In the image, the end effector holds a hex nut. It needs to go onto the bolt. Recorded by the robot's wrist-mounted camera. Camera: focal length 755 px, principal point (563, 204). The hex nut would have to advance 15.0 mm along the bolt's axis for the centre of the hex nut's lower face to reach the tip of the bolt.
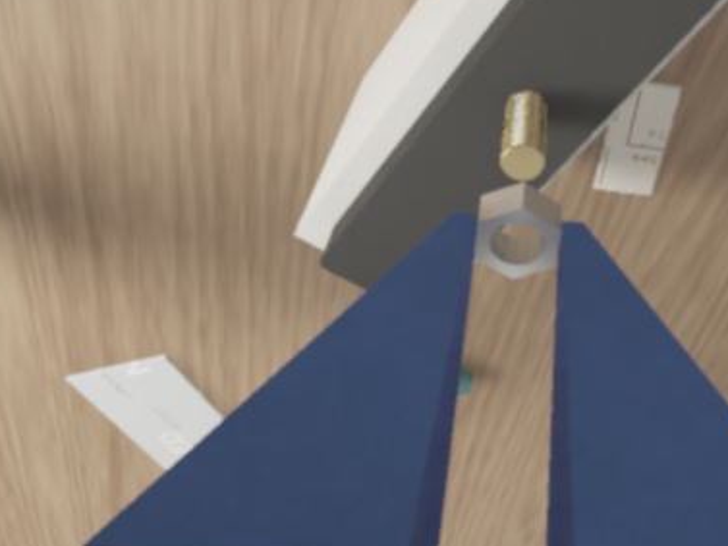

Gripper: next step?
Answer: It's lined up and straight, so guide it straight on.

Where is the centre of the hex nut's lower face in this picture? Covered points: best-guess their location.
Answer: (519, 217)

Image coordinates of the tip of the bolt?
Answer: (522, 163)

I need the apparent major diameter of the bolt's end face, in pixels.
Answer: 43 px

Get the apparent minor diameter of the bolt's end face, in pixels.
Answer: 35 px

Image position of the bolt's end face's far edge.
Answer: (520, 180)

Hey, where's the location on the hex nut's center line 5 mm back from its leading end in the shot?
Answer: (517, 237)

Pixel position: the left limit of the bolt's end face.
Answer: (500, 161)

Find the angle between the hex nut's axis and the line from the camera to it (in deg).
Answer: 39.0°

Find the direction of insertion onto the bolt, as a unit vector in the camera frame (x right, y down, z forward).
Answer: [0.00, -0.61, 0.79]

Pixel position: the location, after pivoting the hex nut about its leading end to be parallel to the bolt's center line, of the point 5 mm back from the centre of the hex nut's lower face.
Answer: (517, 237)
